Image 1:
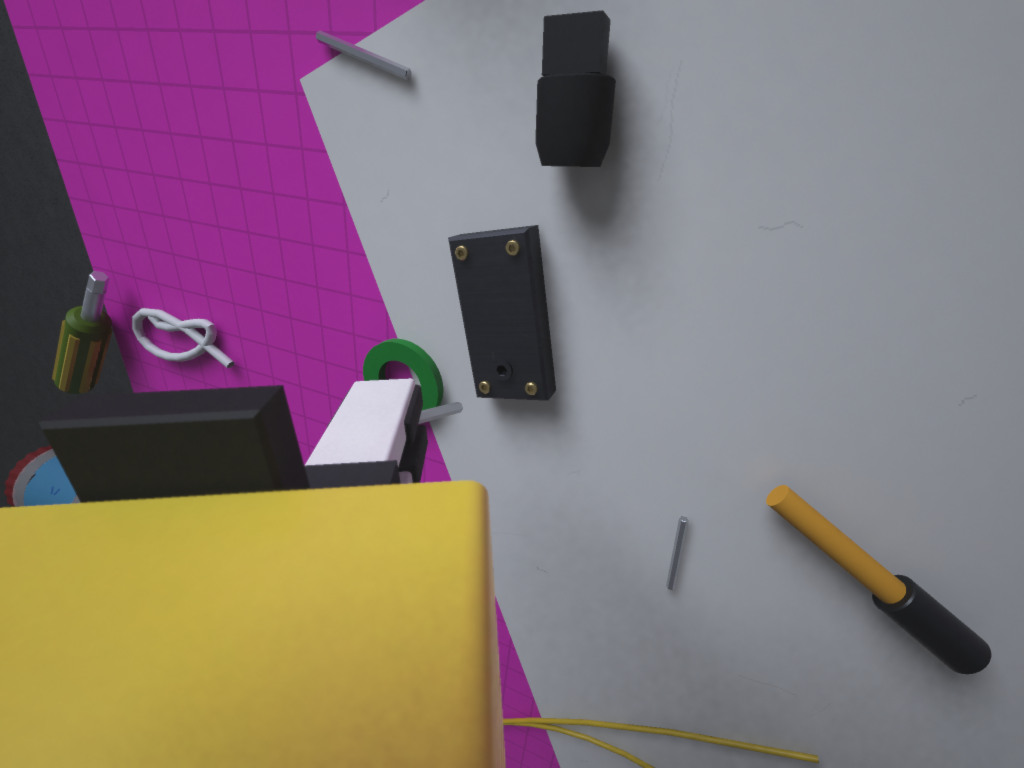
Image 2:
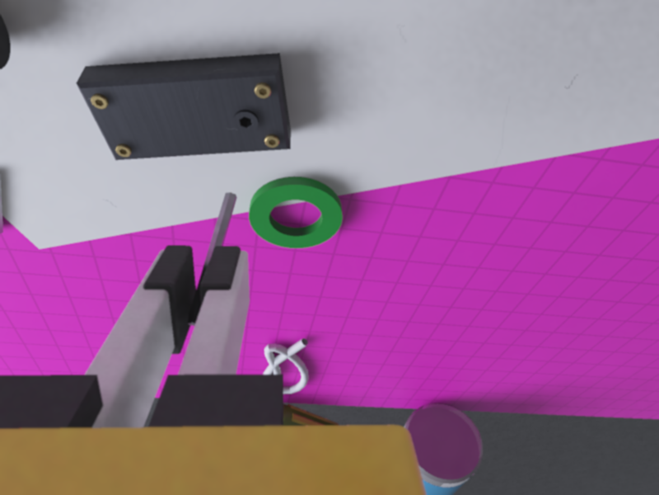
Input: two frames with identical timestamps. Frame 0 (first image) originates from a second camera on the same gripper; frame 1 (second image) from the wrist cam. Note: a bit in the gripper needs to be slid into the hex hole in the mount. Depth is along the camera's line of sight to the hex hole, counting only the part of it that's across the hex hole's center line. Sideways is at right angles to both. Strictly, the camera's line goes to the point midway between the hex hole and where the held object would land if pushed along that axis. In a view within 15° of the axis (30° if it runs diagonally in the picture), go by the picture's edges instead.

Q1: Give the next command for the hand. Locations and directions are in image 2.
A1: Swing the bit's rear end 8 degrees right and 20 degrees towards the camera, pivoting on its tip. Twist it 7 degrees counterclockwise, as seen from its rear end. Move the bit 1 mm right. Then push it straight in.
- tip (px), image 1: (459, 406)
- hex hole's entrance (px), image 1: (501, 370)
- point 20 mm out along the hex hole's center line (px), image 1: (478, 392)
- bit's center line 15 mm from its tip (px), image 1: (421, 416)
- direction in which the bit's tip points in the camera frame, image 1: [0.64, -0.16, 0.75]
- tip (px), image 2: (231, 194)
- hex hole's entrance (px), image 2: (245, 122)
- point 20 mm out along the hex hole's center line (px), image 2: (240, 163)
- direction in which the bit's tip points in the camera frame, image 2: [0.18, -0.91, 0.37]
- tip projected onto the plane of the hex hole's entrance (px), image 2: (241, 121)
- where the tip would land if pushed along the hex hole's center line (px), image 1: (502, 367)

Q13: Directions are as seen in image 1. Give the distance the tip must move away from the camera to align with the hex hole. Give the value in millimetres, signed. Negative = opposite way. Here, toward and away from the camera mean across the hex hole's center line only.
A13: 1

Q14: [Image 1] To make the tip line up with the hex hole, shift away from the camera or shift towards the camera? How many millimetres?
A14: away, 1 mm
